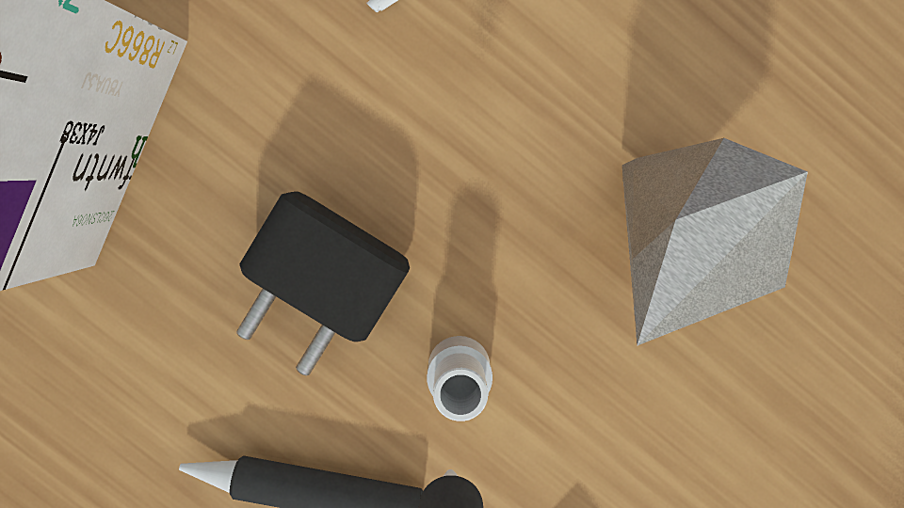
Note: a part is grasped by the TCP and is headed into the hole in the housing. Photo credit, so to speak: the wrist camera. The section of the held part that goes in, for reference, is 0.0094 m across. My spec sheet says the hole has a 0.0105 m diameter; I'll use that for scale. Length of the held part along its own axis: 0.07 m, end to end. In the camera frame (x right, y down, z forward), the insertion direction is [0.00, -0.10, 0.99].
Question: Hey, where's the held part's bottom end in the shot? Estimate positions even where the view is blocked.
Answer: (450, 473)

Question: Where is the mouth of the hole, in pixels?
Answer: (460, 394)

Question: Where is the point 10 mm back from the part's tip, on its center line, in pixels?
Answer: (450, 492)

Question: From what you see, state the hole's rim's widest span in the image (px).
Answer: 41

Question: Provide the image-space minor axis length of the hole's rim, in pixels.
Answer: 40

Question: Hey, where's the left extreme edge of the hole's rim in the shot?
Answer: (440, 395)

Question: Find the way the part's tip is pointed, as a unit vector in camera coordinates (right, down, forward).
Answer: [0.00, -0.10, 0.99]

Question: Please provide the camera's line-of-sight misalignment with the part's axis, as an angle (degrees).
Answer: 21

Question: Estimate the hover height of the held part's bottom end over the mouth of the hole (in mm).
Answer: 34.5

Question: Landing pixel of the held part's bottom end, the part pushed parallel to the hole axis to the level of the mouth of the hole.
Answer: (450, 423)

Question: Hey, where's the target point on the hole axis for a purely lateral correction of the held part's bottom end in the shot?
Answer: (463, 439)

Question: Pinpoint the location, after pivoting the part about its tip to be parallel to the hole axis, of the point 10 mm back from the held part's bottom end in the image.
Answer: (450, 492)

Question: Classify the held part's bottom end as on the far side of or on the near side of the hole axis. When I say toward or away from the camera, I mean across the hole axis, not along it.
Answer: far side

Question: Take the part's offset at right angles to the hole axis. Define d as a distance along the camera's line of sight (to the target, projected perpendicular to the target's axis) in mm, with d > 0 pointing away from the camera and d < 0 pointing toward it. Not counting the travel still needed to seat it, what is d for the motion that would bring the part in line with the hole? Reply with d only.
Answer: -7.3
